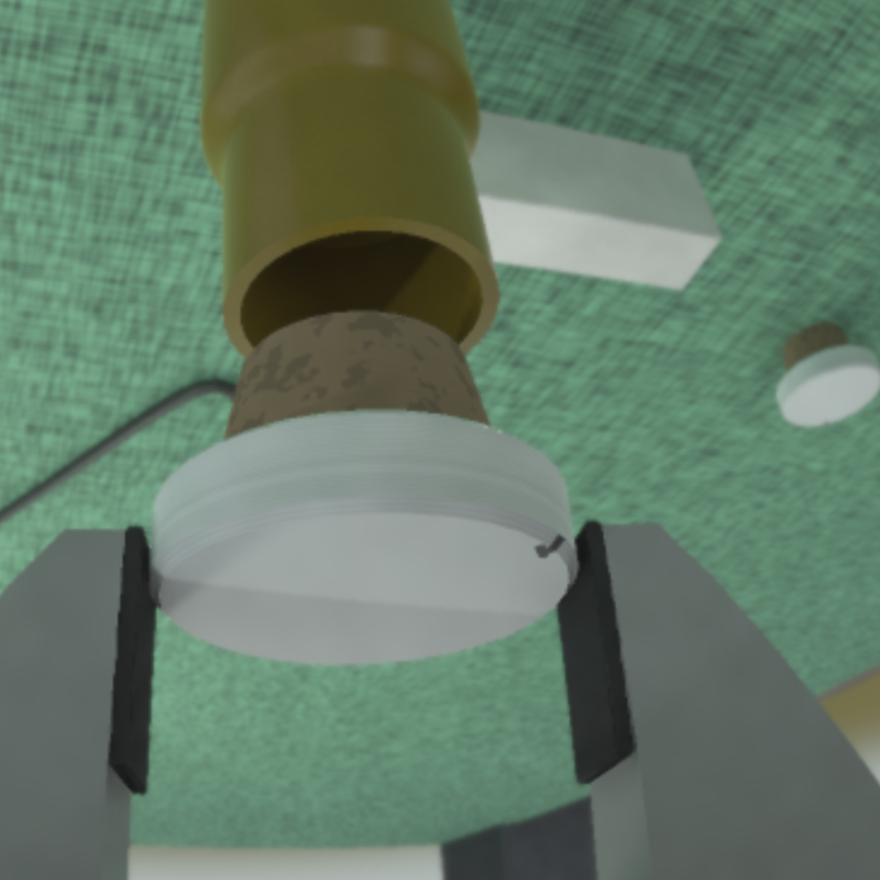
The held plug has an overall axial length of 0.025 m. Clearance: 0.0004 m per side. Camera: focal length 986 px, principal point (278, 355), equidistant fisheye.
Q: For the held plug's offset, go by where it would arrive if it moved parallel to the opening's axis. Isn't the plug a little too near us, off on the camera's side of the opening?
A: Yes
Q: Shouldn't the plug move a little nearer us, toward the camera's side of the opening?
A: No
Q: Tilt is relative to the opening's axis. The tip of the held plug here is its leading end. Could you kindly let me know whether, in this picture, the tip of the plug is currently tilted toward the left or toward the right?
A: The tip is tilted toward the right.
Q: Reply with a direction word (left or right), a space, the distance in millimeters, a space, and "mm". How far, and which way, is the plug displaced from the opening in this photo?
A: left 1.7 mm
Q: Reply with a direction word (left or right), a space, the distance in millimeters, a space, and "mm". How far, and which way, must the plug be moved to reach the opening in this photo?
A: right 1.7 mm
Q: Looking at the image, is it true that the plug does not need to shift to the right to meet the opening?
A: No
